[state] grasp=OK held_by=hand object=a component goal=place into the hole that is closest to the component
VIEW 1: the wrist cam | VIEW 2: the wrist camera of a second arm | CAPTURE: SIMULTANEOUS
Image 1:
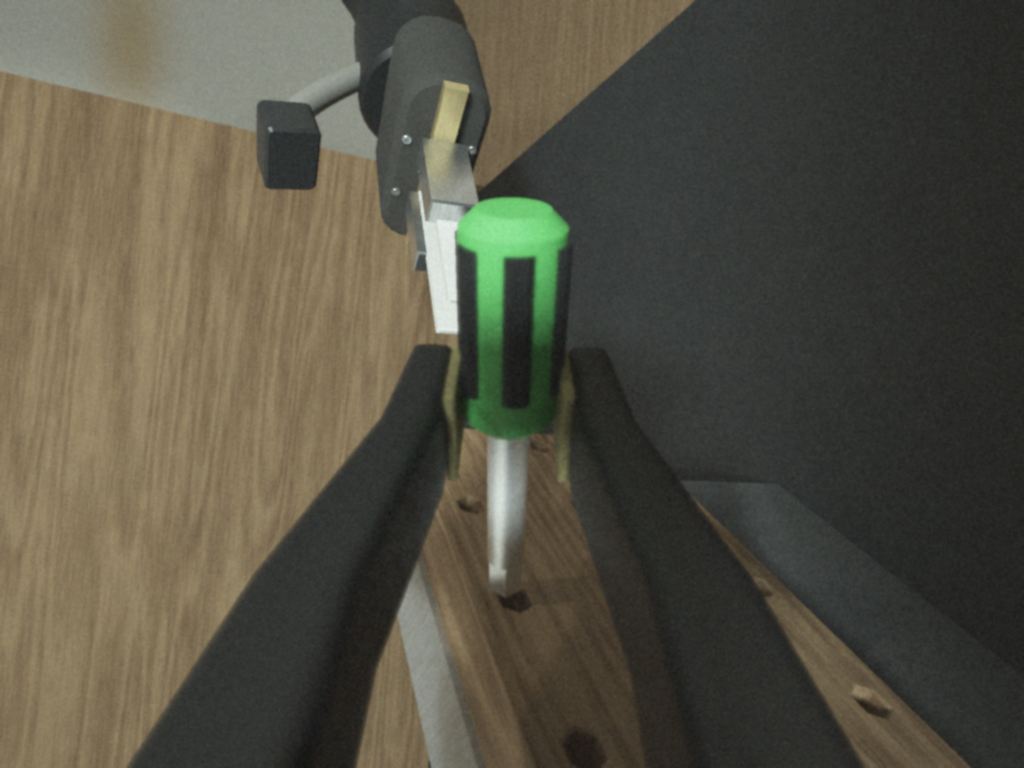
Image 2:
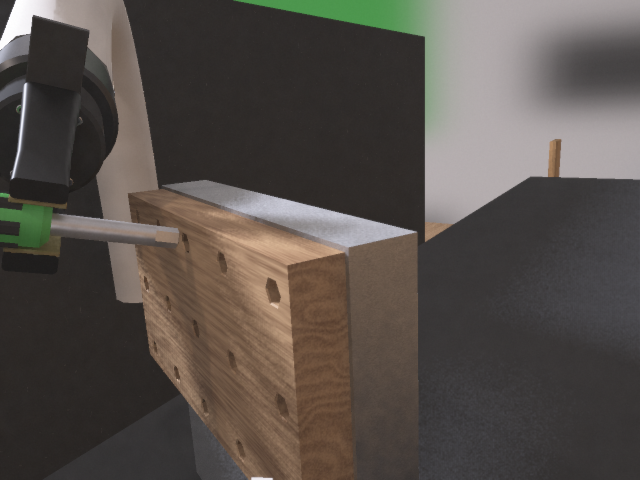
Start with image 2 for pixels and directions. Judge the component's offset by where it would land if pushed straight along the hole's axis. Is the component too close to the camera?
Yes.
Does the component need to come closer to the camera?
No.
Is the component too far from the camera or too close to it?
Too close to the camera, by 2.0 mm.
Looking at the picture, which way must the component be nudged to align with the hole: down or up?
Down
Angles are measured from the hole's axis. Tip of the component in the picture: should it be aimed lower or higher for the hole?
higher
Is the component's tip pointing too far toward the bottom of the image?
Yes
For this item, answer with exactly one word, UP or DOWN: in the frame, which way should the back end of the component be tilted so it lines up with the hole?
DOWN
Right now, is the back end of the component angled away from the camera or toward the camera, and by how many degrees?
Away from the camera, 3 degrees
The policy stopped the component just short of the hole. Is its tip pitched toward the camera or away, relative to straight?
Its tip is pitched toward the camera.
